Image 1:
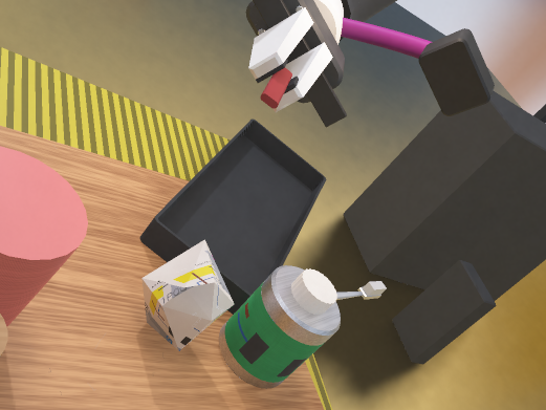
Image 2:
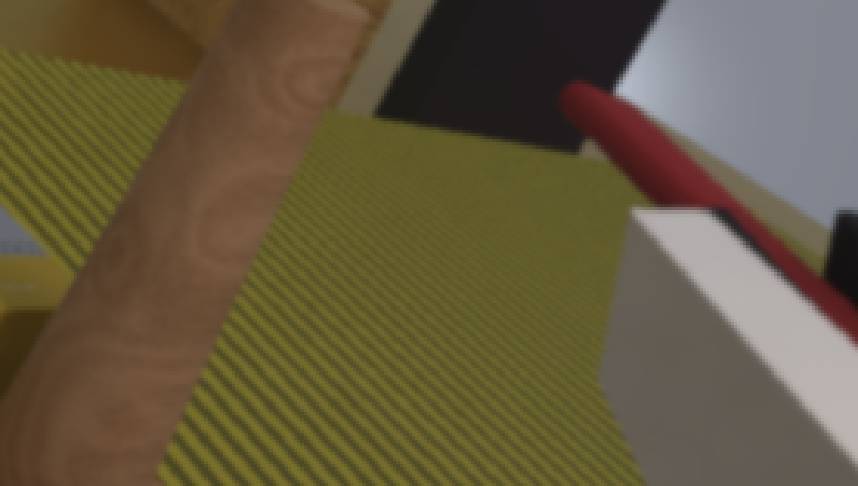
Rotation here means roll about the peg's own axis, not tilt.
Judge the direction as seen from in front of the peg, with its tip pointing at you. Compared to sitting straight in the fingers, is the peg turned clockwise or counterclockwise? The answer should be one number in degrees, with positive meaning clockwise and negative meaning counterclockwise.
-23
